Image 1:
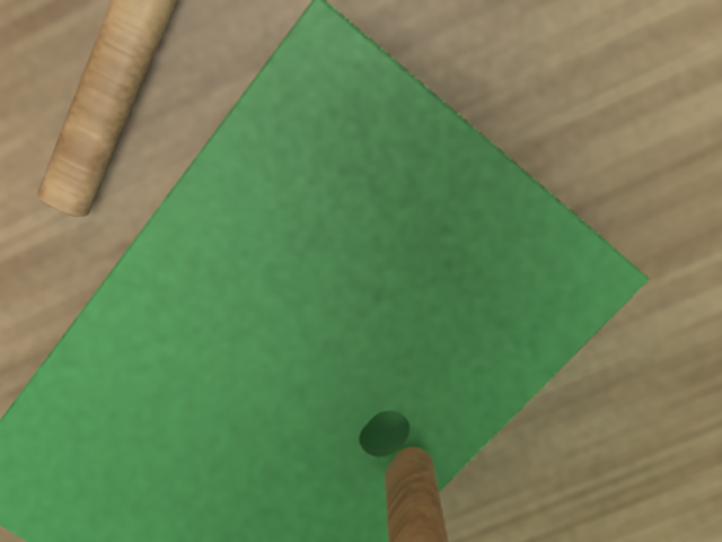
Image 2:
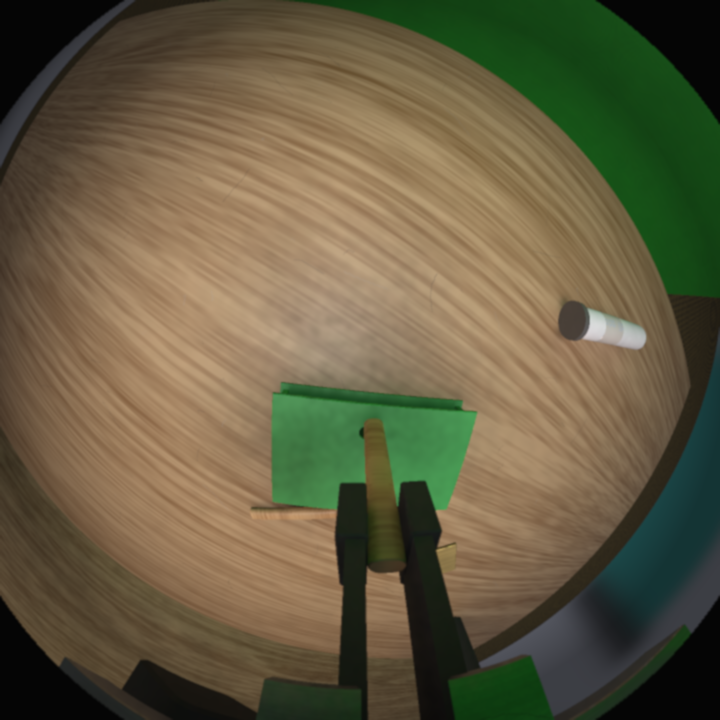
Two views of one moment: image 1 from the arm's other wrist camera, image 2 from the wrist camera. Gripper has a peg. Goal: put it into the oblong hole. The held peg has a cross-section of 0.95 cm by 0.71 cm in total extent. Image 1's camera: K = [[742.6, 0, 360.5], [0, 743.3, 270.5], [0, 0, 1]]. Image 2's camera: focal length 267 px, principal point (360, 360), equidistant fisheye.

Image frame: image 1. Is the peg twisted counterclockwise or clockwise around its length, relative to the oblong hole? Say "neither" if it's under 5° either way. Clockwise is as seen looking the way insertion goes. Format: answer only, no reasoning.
Counterclockwise

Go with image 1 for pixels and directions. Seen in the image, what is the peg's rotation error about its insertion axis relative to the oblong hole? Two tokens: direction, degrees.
anticlockwise 7.6

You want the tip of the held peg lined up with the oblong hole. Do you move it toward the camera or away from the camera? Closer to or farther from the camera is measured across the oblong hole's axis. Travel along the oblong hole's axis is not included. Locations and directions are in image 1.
Toward

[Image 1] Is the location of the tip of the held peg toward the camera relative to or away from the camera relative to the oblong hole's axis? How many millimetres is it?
Away, 5 mm

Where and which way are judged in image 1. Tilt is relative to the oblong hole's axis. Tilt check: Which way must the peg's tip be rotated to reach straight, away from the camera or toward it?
The tip must be rotated 5.2° toward the camera.
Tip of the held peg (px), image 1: (408, 470)
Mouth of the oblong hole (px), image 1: (384, 434)
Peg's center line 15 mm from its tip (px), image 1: (415, 518)
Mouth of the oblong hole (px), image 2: (368, 433)
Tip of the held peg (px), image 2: (373, 424)
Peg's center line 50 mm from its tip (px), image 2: (380, 493)
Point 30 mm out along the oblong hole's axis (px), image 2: (375, 464)
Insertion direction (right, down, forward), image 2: [-0.07, -0.18, 0.98]
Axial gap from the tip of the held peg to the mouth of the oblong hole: 4 mm
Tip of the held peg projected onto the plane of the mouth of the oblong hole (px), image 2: (372, 421)
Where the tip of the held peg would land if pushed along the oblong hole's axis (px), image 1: (407, 459)

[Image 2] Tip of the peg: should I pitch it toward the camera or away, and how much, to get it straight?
Away, 1.9°

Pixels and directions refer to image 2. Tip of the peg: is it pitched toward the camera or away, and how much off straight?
Toward, 1.9°
